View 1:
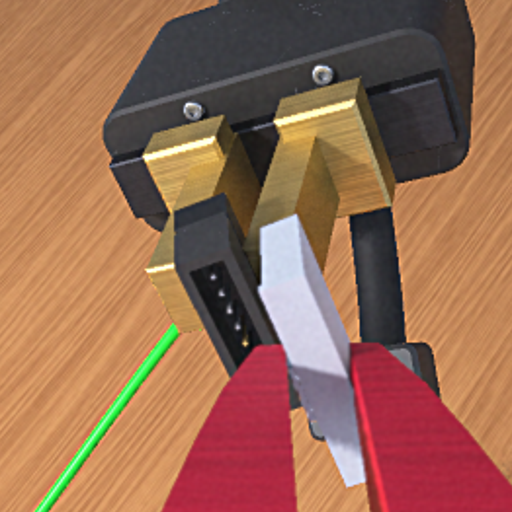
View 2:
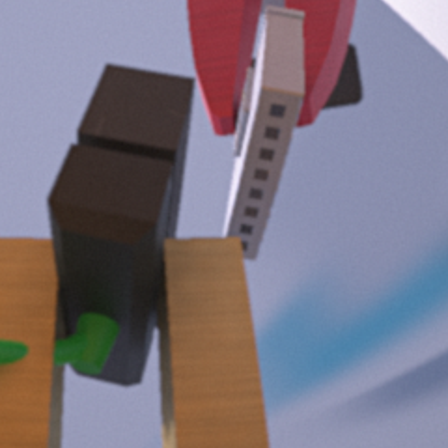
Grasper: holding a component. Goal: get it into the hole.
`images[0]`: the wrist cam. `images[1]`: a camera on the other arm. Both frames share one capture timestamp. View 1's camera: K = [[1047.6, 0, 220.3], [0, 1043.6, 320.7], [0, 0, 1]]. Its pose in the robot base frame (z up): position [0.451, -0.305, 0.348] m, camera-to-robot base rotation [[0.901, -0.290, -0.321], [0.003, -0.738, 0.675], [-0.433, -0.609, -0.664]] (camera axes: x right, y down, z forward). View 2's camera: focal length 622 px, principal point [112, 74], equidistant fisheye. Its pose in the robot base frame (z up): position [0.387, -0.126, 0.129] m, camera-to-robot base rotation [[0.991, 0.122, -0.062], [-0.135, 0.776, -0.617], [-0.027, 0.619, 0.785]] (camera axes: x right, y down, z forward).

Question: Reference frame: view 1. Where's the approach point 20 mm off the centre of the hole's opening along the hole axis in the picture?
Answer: [247, 404]
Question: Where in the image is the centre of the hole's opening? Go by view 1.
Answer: [241, 340]
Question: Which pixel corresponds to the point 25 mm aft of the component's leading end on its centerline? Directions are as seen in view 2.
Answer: [266, 102]
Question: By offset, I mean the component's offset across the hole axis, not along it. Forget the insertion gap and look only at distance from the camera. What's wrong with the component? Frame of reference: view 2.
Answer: Too far from the camera.
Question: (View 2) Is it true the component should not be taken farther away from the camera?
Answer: Yes
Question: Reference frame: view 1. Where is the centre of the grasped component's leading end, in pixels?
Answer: [316, 308]
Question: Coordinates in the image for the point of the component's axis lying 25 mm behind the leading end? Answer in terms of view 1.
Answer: [325, 376]
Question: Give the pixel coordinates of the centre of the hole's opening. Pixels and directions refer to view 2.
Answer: [144, 180]
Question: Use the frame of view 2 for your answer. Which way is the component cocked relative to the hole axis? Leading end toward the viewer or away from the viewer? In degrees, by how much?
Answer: toward, 9°
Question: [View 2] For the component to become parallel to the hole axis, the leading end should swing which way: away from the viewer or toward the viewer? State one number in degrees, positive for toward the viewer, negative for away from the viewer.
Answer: -9
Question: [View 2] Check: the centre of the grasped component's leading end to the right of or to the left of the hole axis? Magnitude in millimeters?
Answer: right, 17.3 mm
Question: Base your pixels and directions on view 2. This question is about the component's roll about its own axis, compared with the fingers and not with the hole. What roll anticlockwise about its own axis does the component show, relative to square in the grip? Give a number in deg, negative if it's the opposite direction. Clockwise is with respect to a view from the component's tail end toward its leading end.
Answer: 21
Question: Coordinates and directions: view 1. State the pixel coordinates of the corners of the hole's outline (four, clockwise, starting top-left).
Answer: [188, 272], [223, 259], [290, 402], [258, 412]
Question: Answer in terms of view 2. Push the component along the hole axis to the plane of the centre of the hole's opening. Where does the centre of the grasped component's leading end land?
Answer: [251, 236]
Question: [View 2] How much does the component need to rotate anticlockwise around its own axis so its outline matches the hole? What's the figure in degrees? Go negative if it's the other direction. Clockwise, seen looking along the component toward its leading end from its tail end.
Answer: -1
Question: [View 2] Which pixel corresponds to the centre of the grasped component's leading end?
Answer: [258, 184]
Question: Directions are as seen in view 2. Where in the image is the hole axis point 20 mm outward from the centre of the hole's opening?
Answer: [171, 92]
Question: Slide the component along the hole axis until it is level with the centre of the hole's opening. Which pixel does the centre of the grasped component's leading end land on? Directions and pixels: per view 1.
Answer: [310, 277]
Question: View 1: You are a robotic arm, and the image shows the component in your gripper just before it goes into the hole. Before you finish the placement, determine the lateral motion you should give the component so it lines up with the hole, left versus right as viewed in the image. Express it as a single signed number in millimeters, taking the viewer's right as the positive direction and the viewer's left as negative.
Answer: -14.6 mm
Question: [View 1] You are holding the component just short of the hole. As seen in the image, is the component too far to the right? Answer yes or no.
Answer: Yes
